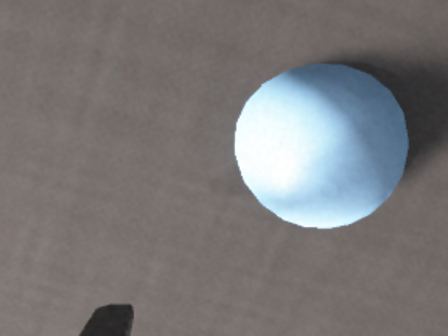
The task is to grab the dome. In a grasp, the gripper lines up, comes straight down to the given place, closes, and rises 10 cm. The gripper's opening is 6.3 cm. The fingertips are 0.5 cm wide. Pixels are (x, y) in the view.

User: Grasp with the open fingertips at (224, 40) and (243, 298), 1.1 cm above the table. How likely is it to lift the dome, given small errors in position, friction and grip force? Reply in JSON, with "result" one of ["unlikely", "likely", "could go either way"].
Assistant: {"result": "unlikely"}
